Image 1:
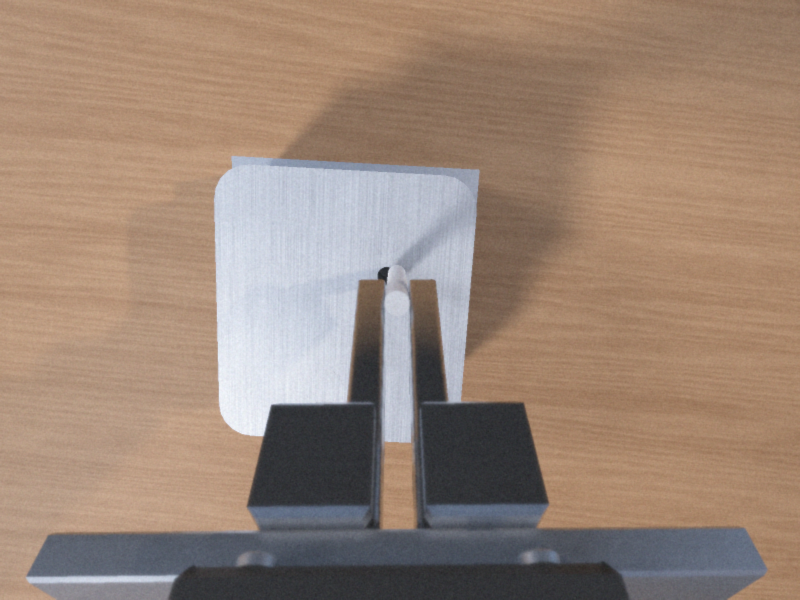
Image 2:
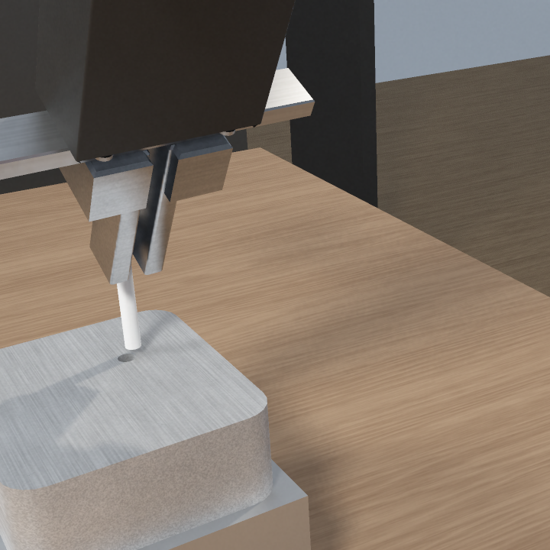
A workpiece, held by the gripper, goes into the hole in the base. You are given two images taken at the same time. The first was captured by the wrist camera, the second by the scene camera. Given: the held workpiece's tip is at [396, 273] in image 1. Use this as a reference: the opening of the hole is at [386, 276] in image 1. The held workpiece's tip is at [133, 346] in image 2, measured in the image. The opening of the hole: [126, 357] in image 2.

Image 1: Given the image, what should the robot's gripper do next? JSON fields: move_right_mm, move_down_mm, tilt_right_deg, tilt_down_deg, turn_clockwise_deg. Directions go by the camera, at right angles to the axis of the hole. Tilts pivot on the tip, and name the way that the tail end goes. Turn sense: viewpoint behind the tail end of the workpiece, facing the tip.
{"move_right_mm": -3.0, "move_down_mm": 1.2, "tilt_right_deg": 0, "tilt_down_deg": 0, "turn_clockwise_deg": 0}
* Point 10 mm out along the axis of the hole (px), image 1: [385, 281]
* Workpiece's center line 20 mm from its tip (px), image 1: [396, 284]
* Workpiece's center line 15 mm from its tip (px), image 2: [127, 302]
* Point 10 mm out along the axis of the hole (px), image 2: [122, 328]
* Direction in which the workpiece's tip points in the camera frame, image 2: [0.06, 0.92, 0.38]
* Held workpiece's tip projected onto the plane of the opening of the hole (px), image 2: [134, 353]
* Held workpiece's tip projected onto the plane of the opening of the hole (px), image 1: [396, 272]
